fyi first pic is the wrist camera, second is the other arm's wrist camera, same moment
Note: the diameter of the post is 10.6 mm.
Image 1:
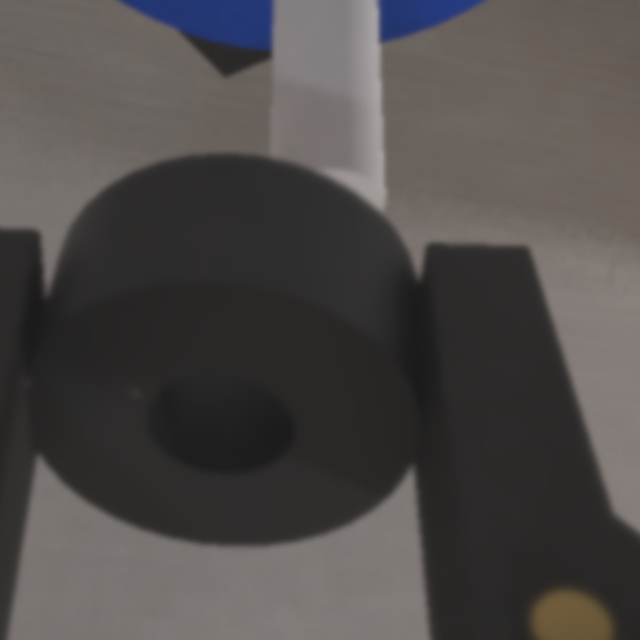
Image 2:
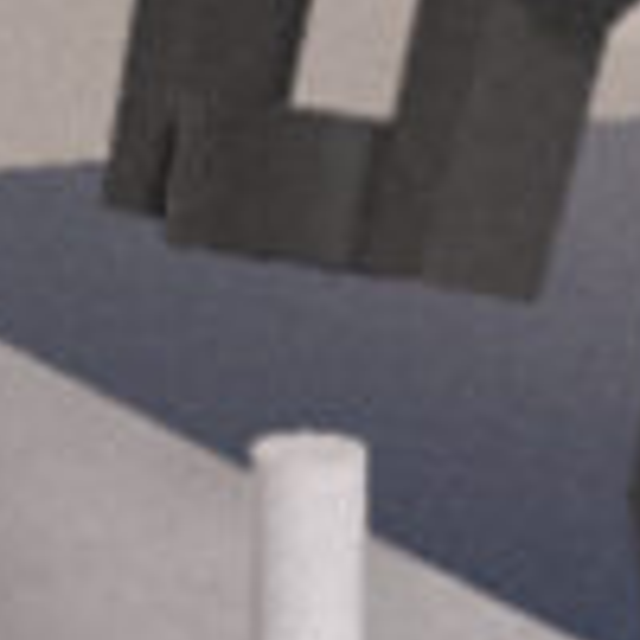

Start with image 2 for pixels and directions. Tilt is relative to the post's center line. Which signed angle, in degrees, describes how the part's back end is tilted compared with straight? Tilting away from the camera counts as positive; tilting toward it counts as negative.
+12.6°

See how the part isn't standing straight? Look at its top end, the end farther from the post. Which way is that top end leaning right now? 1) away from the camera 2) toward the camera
1
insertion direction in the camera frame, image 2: [-0.01, 0.98, 0.21]
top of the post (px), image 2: [308, 449]
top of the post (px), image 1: [327, 203]
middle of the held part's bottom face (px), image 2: [312, 268]
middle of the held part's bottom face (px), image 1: [237, 293]
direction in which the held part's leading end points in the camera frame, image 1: [0.07, -0.66, 0.75]
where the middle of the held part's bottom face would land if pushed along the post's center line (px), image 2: [310, 417]
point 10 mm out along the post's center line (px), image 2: [309, 344]
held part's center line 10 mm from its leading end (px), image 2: [328, 165]
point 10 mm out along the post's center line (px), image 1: [328, 296]
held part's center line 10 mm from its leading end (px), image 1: [226, 384]

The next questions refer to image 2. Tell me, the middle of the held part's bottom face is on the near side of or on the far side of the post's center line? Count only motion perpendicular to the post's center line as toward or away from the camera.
far side

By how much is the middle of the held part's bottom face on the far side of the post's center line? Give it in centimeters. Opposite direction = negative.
1.10
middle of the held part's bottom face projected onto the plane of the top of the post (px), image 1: [242, 150]
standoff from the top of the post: 1.48 cm

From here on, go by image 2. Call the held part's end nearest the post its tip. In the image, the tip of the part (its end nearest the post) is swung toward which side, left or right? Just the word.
left

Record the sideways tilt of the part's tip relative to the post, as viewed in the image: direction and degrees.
Left, 7.7°

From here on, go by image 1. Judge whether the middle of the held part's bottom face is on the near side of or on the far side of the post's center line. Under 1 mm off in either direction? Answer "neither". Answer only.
near side

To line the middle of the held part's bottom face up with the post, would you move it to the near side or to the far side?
far side
